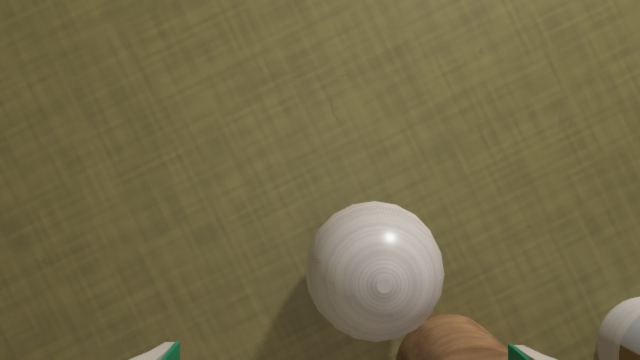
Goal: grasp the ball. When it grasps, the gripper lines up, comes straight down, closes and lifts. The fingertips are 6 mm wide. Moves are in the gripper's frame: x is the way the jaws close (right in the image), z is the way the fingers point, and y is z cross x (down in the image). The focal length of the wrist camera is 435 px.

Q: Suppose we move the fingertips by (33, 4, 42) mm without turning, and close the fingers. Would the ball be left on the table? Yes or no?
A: Yes

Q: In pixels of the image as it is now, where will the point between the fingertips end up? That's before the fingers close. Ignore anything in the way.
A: (419, 319)

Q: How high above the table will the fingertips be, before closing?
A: 32 mm

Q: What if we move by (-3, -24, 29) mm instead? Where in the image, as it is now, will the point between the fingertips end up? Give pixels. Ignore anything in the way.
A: (332, 254)

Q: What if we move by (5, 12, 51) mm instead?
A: (346, 331)

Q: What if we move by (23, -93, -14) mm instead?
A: (437, 29)
